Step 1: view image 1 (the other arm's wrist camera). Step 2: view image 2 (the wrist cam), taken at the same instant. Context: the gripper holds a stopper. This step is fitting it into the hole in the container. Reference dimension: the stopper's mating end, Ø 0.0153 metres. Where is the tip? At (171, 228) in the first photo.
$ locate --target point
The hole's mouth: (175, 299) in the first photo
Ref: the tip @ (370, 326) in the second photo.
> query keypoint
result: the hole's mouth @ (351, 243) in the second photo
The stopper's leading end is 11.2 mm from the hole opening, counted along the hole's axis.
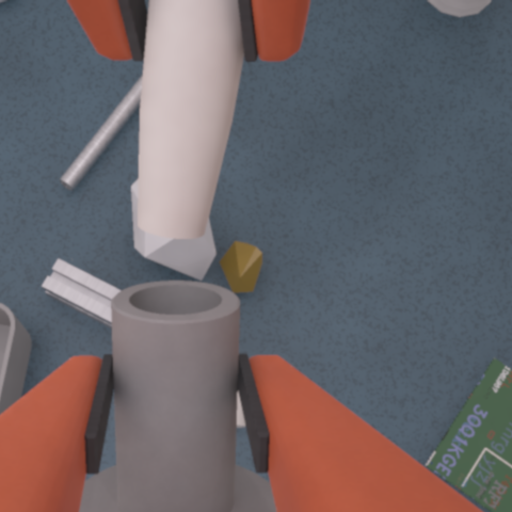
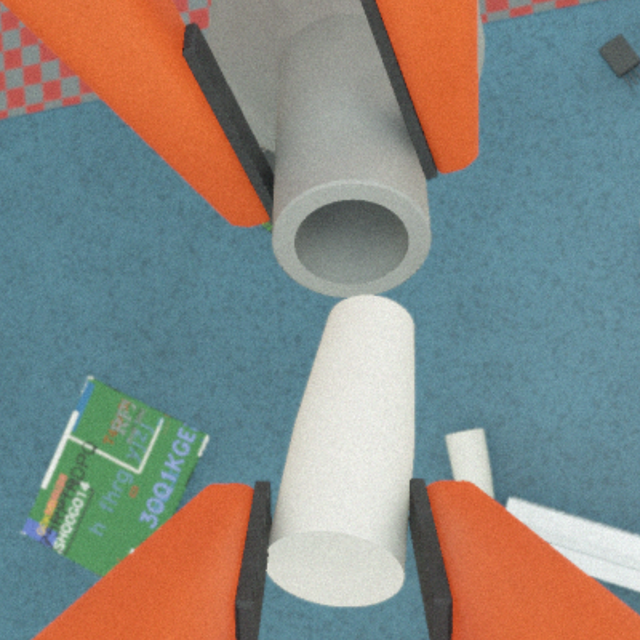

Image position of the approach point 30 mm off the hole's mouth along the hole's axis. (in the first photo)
(175, 120)
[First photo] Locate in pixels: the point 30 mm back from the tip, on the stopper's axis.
(195, 47)
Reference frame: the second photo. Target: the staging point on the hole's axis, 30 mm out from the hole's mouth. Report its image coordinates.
(356, 410)
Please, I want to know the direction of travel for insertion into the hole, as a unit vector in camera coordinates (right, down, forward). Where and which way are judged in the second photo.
[-0.01, -0.77, 0.64]
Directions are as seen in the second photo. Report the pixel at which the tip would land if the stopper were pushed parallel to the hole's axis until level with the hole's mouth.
(368, 269)
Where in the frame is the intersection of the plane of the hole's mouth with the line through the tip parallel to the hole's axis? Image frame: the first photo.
(171, 289)
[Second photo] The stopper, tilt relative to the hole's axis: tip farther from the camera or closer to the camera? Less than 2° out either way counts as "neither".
neither
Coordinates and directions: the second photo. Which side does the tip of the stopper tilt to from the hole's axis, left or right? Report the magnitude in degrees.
right, 8.1°
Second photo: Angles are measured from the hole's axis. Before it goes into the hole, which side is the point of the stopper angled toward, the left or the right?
It's angled toward the right.
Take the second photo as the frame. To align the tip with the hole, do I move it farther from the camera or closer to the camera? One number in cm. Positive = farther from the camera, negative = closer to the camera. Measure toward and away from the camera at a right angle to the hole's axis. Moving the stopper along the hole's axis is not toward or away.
-0.5
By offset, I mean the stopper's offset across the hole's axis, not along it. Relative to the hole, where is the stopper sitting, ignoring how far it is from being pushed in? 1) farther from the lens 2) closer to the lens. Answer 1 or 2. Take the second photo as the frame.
1
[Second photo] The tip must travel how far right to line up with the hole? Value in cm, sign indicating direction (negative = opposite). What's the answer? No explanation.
-0.2
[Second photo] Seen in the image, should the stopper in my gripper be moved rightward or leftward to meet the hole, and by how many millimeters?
Leftward, 2 mm
